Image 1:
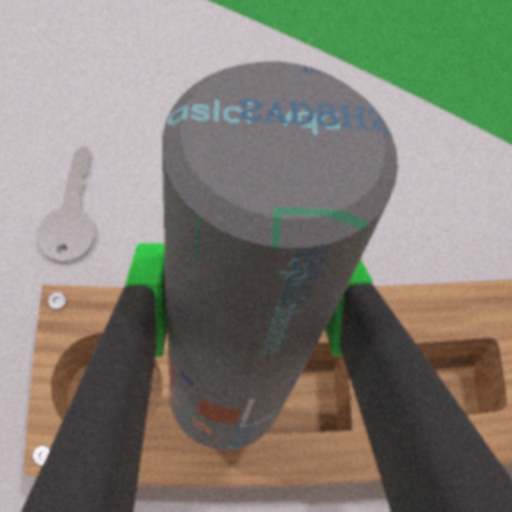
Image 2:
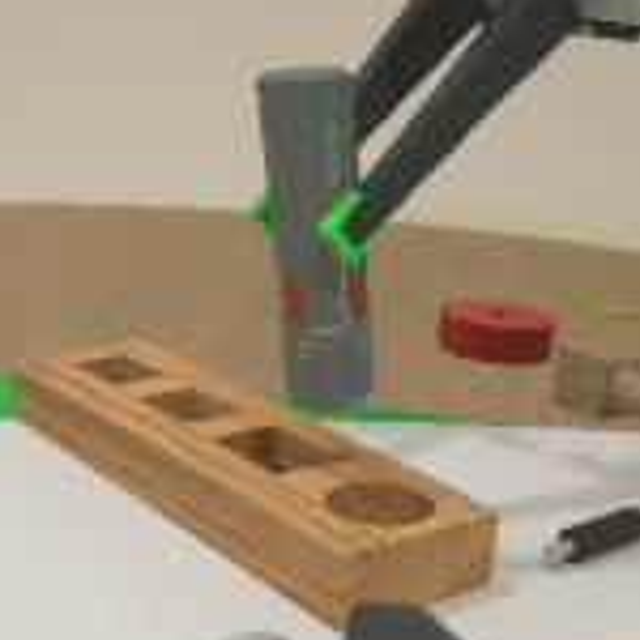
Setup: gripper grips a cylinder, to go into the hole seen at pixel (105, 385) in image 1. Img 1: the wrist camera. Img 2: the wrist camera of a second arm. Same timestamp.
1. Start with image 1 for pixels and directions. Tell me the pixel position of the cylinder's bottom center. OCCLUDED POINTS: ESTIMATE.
(224, 399)
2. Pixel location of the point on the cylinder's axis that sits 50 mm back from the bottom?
(244, 313)
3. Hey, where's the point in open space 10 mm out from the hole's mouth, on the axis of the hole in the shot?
(99, 377)
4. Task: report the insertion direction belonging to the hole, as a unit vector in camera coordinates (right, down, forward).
[0.00, 0.54, 0.84]
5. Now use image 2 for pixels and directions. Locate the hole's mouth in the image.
(379, 503)
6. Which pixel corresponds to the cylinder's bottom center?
(330, 396)
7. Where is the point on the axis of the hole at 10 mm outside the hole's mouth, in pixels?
(382, 470)
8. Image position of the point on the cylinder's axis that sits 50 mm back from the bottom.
(317, 230)
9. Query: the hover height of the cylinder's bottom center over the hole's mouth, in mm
20.8 mm
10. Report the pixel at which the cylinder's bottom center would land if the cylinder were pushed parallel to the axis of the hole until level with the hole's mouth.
(327, 461)
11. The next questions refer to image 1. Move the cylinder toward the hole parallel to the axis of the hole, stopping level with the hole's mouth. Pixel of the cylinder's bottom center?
(223, 413)
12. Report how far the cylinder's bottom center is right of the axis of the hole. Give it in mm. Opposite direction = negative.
32.0
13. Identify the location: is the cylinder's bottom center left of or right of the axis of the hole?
Right
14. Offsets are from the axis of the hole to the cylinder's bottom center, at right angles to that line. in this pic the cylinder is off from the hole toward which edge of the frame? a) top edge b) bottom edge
b
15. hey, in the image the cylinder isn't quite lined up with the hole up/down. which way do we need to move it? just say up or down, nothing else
up
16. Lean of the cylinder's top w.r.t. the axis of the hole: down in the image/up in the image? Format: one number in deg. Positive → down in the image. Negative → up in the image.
-6
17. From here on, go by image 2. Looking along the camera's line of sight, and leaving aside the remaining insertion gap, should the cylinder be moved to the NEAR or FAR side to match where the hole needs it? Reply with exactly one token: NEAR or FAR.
NEAR
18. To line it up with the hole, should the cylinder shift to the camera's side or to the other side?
the camera's side
